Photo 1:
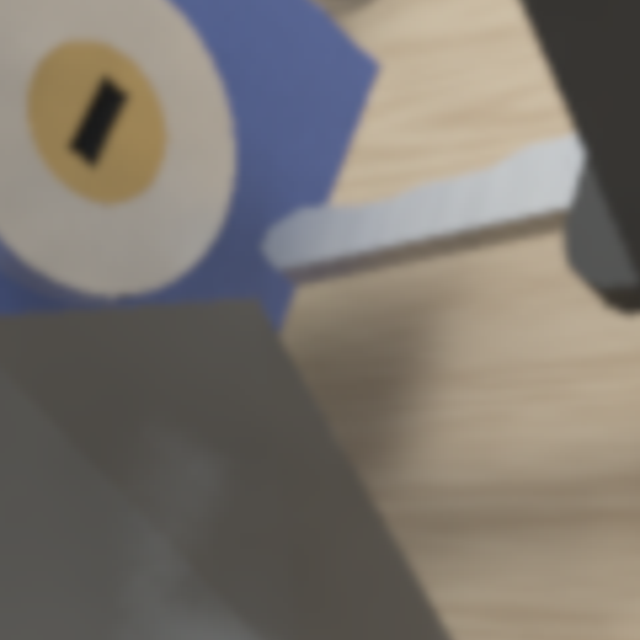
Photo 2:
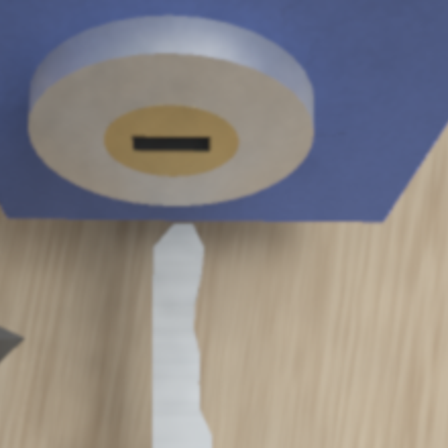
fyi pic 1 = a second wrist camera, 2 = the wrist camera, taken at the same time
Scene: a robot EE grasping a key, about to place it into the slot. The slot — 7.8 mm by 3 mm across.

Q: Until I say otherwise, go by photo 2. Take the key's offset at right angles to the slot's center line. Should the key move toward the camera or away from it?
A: toward

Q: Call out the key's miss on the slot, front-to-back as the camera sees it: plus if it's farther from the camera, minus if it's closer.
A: +19.5 mm

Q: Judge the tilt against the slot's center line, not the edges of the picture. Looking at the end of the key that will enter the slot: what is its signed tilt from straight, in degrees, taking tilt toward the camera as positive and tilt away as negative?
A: 5°

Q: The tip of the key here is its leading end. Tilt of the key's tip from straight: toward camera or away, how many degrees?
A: Toward, 5°

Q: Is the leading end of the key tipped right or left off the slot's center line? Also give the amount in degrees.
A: 1° left
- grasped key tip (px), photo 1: [275, 248]
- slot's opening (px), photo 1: [98, 121]
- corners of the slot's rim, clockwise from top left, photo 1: [103, 72], [130, 95], [94, 170], [65, 148]
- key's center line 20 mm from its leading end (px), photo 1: [461, 206]
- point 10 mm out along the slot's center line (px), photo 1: [181, 89]
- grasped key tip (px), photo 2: [183, 227]
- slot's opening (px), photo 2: [171, 143]
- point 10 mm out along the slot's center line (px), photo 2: [170, 240]
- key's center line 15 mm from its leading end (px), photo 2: [183, 346]
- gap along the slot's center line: 0.3 mm
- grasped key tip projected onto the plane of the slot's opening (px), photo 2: [183, 225]
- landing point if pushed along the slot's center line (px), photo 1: [273, 249]
